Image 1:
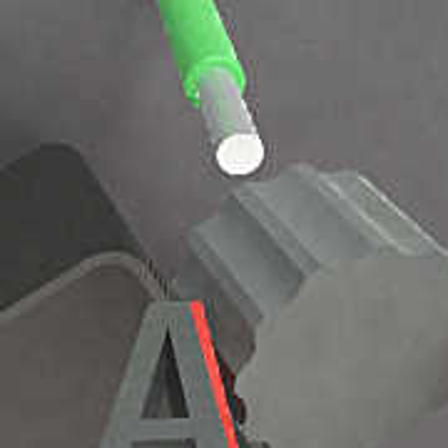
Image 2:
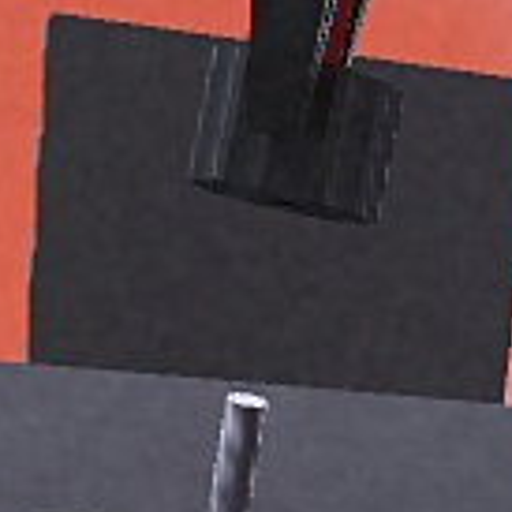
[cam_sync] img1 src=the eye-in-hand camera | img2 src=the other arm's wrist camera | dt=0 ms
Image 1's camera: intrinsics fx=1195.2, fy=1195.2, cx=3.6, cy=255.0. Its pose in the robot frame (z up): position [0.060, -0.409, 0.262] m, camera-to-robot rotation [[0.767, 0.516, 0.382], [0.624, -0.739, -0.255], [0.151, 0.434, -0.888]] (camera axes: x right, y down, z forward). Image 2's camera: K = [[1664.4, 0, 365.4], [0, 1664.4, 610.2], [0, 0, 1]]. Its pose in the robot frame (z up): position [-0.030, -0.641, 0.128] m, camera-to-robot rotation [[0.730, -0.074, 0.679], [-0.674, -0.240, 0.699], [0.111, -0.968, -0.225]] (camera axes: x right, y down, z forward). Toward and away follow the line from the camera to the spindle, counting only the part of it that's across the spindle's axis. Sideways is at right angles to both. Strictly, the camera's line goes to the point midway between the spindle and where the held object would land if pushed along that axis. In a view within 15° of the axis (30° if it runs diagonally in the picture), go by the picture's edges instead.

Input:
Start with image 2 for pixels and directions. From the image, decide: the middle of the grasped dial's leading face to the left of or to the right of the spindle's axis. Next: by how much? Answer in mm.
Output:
right, 0.1 mm
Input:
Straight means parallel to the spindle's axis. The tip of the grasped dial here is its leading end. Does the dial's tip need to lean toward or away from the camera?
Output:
It needs to lean away from the camera.
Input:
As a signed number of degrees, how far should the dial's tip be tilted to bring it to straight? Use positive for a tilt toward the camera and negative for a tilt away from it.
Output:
-14°
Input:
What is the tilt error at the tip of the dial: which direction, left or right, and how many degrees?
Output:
Left, 2°
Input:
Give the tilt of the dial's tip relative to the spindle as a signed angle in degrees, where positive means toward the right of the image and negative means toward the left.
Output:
-2°
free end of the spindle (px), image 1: (240, 154)
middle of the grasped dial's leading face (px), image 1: (283, 272)
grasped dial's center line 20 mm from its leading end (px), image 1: (359, 360)
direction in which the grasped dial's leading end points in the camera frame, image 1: [-0.25, -0.50, 0.83]
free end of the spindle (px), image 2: (247, 399)
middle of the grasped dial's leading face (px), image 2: (281, 202)
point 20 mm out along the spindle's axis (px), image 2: (266, 284)
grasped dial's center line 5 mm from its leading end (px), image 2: (287, 171)
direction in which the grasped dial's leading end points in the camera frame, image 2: [-0.21, 0.97, 0.13]
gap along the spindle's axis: 33.6 mm
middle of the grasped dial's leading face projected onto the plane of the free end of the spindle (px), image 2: (247, 399)
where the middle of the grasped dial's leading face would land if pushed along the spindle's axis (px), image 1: (240, 154)
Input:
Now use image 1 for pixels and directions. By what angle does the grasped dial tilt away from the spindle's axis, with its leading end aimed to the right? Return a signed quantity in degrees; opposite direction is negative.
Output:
-13
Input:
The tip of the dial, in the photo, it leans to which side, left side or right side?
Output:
left
